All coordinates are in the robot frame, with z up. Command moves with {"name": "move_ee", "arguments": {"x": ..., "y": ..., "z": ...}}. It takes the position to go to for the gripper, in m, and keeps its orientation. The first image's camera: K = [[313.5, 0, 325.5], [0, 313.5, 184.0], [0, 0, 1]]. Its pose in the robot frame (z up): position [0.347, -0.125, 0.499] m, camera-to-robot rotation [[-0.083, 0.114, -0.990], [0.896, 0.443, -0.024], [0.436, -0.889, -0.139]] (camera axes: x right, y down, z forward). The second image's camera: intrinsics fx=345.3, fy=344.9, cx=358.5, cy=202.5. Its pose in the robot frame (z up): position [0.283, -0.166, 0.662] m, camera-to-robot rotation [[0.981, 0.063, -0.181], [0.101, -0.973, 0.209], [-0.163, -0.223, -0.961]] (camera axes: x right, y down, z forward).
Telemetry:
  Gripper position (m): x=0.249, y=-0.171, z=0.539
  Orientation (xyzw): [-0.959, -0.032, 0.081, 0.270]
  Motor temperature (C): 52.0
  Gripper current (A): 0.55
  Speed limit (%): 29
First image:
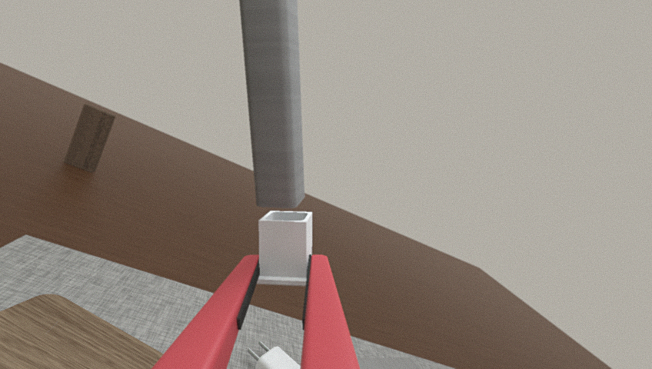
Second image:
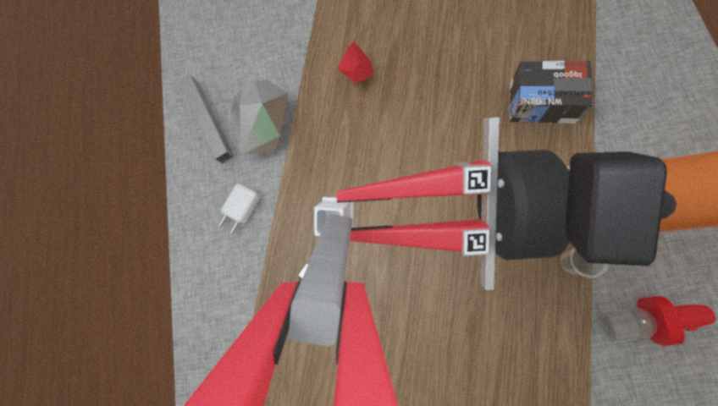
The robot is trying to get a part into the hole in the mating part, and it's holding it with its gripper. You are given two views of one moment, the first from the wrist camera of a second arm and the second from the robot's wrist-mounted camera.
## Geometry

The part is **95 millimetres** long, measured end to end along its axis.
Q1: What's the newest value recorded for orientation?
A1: [-0.959, -0.032, 0.081, 0.270]
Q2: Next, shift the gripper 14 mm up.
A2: {"name": "move_ee", "arguments": {"x": 0.249, "y": -0.171, "z": 0.553}}
